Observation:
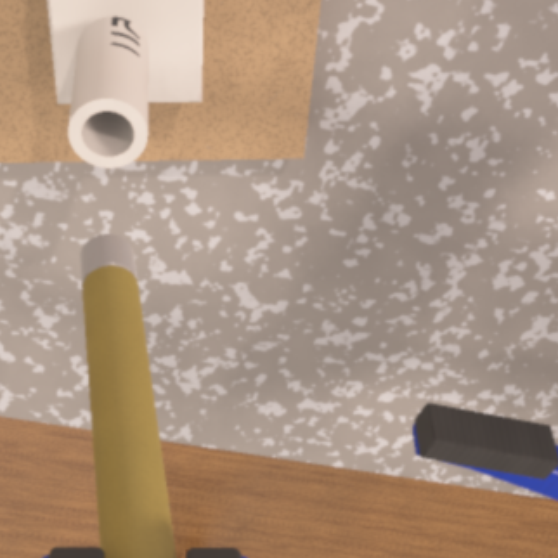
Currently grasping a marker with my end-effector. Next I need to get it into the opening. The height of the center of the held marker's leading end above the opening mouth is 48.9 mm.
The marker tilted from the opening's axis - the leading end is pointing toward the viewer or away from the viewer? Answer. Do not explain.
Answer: Away
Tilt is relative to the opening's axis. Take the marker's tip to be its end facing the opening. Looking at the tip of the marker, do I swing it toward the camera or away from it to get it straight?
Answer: Toward
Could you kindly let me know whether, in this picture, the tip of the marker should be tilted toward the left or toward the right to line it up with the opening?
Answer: The tip should be tilted toward the right.
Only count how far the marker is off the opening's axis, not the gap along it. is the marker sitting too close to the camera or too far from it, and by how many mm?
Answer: too far from the camera, 1 mm
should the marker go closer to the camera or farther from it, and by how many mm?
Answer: closer to the camera, 1 mm
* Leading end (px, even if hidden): (106, 254)
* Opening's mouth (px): (108, 134)
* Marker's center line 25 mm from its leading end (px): (113, 320)
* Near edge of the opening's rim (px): (109, 111)
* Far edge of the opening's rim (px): (106, 156)
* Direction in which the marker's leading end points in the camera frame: [-0.10, -0.68, 0.73]
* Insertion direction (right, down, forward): [0.00, -0.74, 0.68]
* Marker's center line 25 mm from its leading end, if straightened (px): (102, 328)
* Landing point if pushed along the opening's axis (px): (113, 137)
